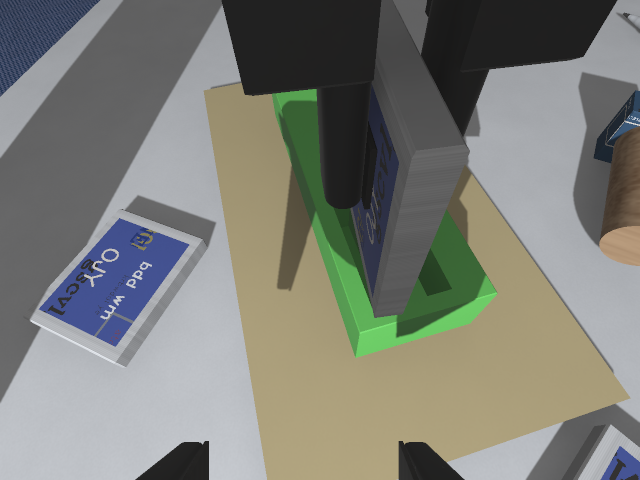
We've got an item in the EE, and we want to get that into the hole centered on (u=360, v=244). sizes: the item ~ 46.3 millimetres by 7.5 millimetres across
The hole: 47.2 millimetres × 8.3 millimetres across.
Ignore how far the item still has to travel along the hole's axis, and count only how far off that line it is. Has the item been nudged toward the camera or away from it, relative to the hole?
Toward it

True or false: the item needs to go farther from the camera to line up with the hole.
True

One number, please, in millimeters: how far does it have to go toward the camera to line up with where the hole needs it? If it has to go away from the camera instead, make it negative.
-7 mm

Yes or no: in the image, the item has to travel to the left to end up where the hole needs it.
Yes

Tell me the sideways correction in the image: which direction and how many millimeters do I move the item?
Left, 3 mm

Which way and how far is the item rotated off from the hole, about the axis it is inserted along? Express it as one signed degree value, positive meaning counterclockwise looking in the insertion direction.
-8°

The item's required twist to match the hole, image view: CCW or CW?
CCW

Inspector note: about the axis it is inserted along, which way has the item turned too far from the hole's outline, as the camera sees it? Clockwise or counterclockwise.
clockwise
